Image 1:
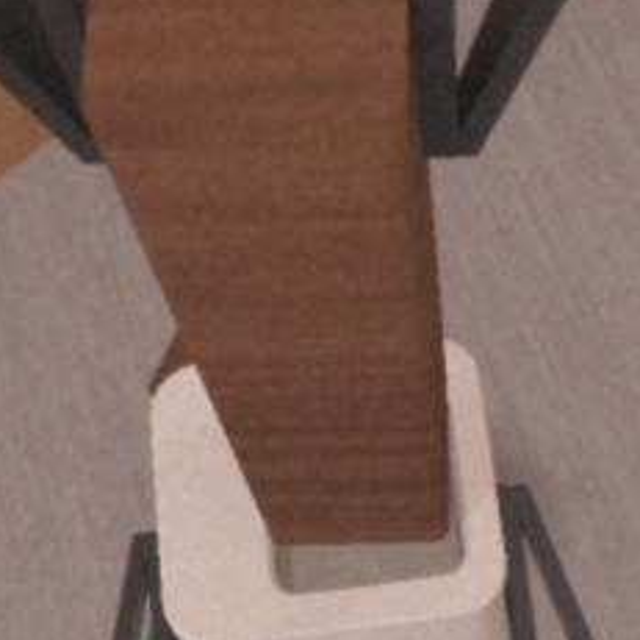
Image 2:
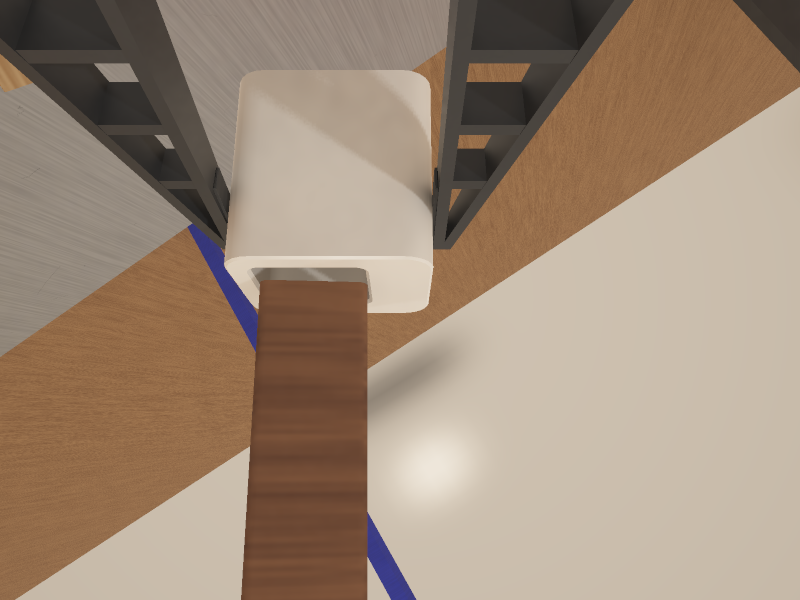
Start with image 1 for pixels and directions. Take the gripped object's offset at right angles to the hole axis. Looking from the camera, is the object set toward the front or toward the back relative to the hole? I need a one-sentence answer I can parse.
It is set toward the back.
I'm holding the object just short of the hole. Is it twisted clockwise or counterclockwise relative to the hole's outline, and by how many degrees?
Clockwise, 6 degrees.
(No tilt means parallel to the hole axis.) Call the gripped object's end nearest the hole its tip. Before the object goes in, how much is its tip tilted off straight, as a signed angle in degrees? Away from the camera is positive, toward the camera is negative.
+2°
